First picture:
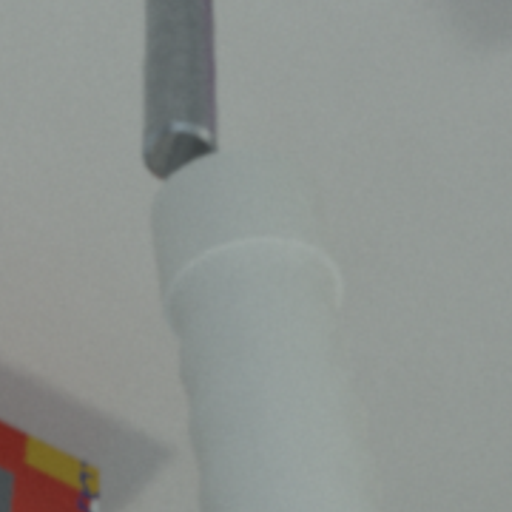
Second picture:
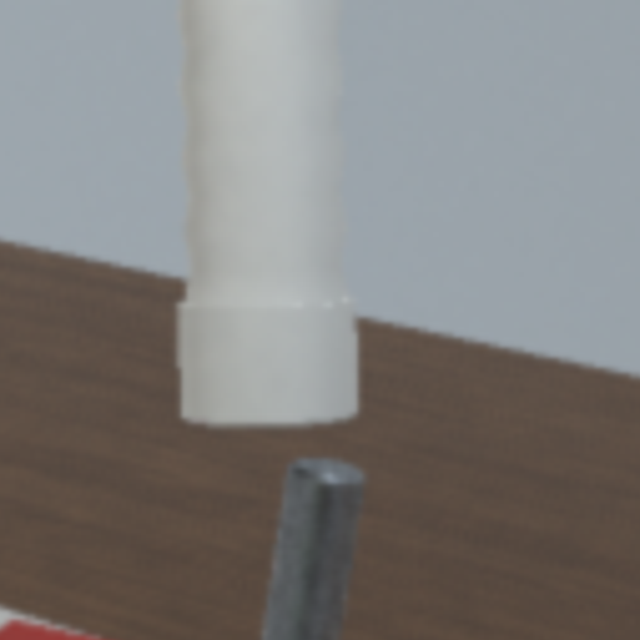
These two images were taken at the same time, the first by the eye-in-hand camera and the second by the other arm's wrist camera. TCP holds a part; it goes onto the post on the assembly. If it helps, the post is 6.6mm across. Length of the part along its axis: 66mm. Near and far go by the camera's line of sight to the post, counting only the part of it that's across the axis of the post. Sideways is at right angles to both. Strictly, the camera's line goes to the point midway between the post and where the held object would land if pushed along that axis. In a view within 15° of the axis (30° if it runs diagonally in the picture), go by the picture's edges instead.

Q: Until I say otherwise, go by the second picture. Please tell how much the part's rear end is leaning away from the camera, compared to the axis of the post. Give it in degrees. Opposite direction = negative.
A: 6
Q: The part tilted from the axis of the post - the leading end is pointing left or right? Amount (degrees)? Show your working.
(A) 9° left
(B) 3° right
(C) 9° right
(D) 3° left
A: Leading end at (269, 416)
30 mm back along its center line: (260, 80)
If it were straight, that would be at (317, 84)
The difference has a component of 58.2 px left
At about 12.03 px/mm, that's 58.2 / 12.03 = 4.8 mm
Its rear end leans asin(4.8 / 30) = 9° that way, so its leading end points right
Answer: C
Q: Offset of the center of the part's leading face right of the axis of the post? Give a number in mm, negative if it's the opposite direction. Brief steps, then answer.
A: Leading end at (269, 416), post at (327, 466)
Gap along the axis ≈ 3.6 mm
Pushed straight on, it lands at (263, 455)
Its miss has a component of 64.7 px left
Scale that way ≈ 11.89 px/mm
Offset = 64.7 / 11.89 = 5.4 mm
Answer: -5.4
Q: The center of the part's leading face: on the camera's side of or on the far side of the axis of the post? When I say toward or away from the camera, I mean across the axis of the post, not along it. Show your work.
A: The second picture: leading end at (269, 416), post at (327, 466)
The first picture: leading end at (236, 208), post at (180, 157)
Let g be the gap along the axis, d the offset away from the second picture's camera, and s the offset to the right in the second picture
s ≈ -5.4 mm
In the second picture it looks 3.7 mm out along the axis: 0.97 g + 0.24 d = 3.7
In the first picture it looks 4.4 mm out along the axis: 0.58 g + 0.76 d - 0.3 s = 4.4
Solving: g = 3.6 mm, d = 0.9 mm
Answer: far side
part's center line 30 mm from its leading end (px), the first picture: (290, 496)
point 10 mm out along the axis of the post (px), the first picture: (180, 228)
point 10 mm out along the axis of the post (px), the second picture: (343, 358)
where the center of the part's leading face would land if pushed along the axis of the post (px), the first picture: (235, 183)
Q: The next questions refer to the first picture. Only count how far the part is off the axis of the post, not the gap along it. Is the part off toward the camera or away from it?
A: away
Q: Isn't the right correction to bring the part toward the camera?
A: Yes
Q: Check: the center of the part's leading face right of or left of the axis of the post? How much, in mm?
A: right, 4.7 mm
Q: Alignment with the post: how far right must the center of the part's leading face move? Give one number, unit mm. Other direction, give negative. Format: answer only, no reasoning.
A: -4.7
